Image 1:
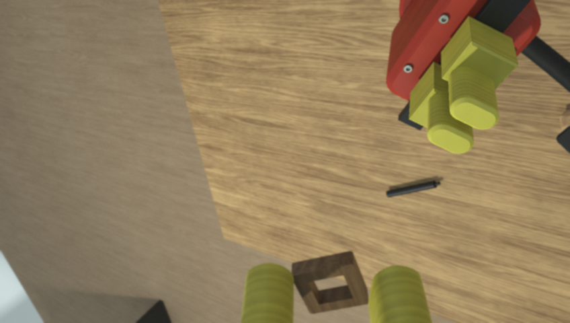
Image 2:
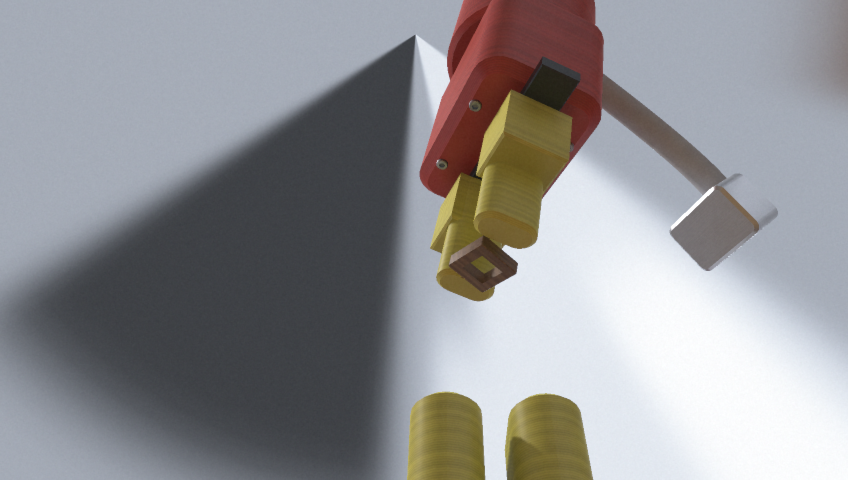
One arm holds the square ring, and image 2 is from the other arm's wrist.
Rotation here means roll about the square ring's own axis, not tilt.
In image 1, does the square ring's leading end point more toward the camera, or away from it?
away
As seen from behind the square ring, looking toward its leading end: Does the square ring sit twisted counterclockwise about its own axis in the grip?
yes
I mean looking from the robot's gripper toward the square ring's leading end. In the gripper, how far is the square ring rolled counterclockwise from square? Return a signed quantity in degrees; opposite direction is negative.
20
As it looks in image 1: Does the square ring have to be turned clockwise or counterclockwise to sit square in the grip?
clockwise
